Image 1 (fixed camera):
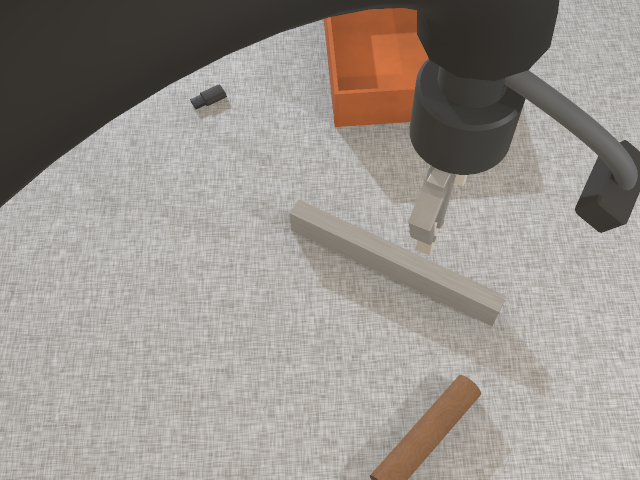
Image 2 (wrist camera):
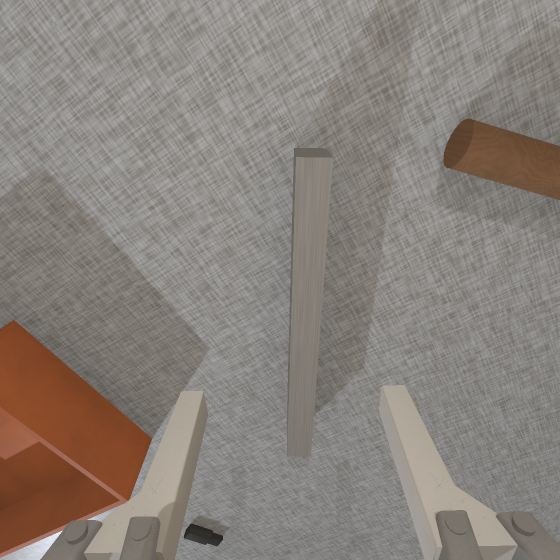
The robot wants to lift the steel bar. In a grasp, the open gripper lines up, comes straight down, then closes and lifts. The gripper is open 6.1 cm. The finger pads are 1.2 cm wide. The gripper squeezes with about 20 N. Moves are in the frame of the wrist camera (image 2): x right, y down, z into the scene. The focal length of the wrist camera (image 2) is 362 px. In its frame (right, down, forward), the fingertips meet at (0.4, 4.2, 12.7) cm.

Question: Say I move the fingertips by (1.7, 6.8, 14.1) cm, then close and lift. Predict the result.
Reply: It swings in the fingers, since they grip too far from its center of mass.

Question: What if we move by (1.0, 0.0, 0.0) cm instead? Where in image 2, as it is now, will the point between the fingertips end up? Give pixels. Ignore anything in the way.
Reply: (320, 401)

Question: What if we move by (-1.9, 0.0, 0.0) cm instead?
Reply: (237, 401)

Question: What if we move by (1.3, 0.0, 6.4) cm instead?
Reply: (312, 360)

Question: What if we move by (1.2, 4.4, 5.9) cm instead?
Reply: (311, 448)

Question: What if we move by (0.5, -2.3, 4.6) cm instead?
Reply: (298, 320)

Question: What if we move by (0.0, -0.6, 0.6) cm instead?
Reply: (292, 379)

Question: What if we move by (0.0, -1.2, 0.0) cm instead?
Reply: (292, 368)

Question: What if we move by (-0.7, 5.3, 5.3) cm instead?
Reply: (274, 471)
